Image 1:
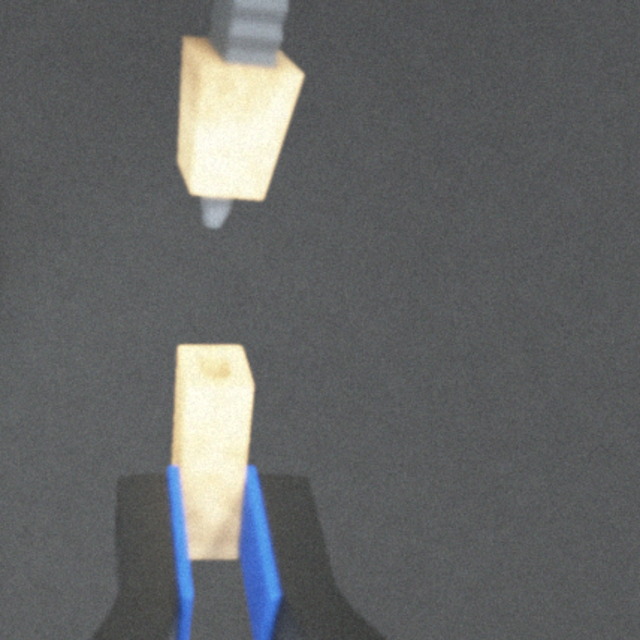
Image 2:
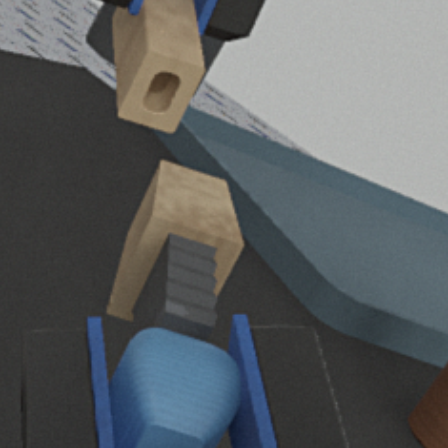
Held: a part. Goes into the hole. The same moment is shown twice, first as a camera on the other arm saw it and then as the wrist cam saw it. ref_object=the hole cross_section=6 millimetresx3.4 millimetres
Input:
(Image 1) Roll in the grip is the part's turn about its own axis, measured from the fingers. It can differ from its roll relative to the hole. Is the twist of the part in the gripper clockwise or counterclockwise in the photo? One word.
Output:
clockwise

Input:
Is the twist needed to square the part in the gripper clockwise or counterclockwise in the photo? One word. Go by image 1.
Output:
counterclockwise
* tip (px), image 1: [211, 222]
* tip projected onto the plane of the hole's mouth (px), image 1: [202, 362]

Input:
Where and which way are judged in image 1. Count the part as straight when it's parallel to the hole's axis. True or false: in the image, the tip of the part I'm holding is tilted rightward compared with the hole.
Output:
False

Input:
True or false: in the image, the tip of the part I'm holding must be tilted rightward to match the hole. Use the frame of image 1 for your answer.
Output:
True
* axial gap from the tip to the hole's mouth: 17.1 mm

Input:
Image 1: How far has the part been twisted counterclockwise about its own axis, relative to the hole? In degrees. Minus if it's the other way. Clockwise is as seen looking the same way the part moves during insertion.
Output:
2.2

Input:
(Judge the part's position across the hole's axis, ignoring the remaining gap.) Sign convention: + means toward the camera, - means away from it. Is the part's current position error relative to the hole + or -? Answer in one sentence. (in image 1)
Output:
The error is -.

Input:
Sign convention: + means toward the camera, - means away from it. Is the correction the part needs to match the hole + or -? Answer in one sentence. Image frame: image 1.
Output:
The correction is +.
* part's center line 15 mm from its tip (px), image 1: [235, 84]
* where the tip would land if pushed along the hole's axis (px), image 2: [167, 101]
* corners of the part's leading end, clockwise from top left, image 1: [202, 217], [216, 218], [220, 228], [206, 227]
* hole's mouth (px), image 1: [214, 365]
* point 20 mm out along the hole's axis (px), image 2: [171, 189]
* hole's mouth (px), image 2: [161, 92]
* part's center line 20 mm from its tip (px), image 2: [172, 292]
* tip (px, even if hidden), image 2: [177, 182]
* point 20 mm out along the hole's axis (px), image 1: [225, 199]
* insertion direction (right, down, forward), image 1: [0.00, 0.89, 0.46]

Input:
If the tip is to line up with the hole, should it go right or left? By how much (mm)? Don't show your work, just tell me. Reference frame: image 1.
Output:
1.4 mm right
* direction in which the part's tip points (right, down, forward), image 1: [-0.10, 0.88, 0.46]

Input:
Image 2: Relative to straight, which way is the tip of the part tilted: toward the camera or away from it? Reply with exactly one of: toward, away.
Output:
away

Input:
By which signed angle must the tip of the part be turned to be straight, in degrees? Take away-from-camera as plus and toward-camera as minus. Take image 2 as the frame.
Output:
-3.0°
